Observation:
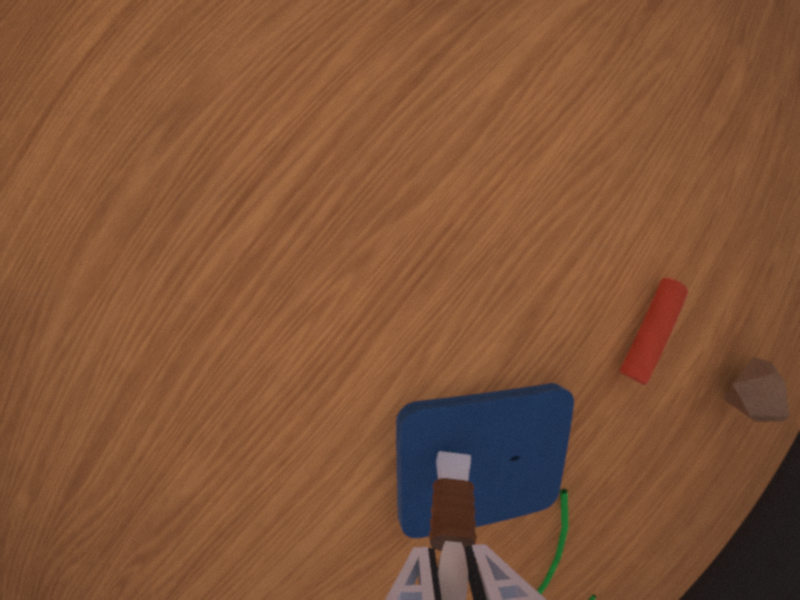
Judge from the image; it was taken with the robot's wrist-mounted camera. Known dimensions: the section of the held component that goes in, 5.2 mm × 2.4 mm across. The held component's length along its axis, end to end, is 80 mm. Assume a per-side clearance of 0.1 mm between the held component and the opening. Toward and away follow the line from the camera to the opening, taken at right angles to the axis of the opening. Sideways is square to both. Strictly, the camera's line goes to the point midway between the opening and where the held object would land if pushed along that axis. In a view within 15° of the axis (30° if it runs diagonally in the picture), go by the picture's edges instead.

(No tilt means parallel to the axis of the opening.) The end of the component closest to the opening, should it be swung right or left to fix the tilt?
It should be swung left.

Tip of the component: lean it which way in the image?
Left

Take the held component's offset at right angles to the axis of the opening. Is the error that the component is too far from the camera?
No

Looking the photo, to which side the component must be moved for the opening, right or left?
Right
